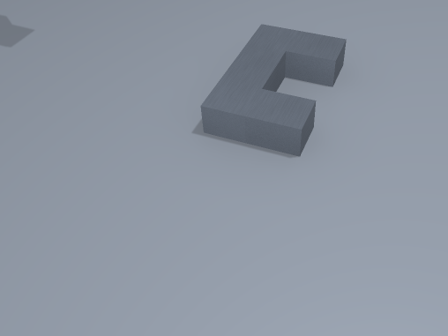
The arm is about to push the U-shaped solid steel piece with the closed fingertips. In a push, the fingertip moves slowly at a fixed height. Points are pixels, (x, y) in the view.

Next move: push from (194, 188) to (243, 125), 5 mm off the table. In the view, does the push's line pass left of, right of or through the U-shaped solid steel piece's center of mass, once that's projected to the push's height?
Through it

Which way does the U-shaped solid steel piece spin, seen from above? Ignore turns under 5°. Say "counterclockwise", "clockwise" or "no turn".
no turn
